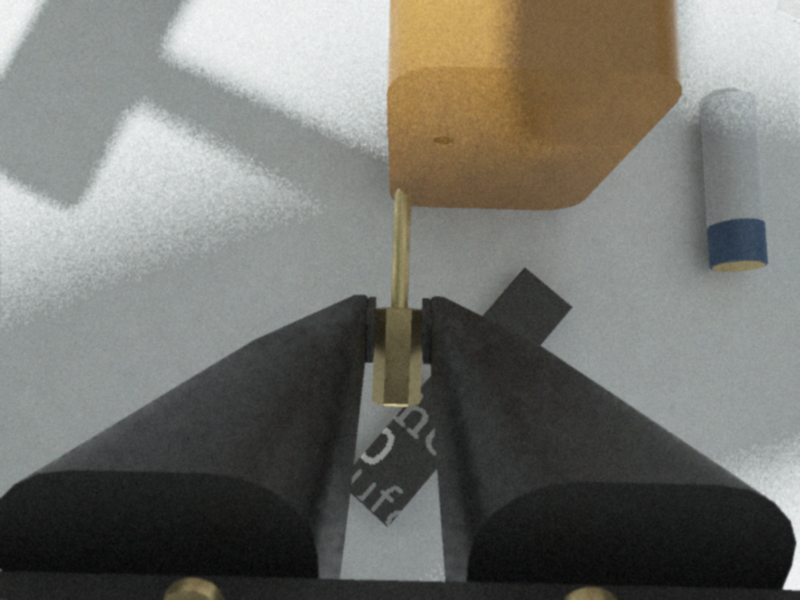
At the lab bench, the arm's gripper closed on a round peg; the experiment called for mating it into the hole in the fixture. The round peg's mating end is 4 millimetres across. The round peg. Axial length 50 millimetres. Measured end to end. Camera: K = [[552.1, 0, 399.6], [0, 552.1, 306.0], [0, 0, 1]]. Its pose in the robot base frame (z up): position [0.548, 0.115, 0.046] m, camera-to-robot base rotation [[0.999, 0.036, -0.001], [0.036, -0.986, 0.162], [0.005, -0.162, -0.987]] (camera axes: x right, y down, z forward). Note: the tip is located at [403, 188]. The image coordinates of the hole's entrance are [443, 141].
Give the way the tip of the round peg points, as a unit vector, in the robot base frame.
[0.00, 1.00, 0.10]
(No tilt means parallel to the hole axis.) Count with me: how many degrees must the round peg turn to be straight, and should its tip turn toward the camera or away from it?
6 degrees, away from the camera.
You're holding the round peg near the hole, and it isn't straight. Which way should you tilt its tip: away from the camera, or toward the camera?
away
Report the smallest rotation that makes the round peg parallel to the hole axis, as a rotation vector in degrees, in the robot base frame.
[-6, 0, 0]
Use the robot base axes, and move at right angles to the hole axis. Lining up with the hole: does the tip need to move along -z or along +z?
+z
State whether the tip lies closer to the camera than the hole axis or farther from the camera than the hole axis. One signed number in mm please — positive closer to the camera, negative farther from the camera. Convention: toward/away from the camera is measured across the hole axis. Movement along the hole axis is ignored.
-7.2
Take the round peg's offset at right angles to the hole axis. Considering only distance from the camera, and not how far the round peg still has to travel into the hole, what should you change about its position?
Move it closer to the camera
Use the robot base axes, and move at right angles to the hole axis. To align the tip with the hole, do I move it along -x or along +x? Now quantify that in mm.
+x, 8.6 mm
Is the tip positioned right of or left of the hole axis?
Left
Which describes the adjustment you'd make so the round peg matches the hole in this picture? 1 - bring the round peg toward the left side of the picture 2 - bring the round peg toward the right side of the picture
2
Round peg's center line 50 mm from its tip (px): [395, 403]
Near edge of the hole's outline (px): [444, 137]
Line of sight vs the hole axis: 64°
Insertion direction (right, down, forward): [0.03, -0.99, 0.16]
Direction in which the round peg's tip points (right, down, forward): [0.03, -1.00, 0.06]
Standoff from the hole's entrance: 8.1 mm
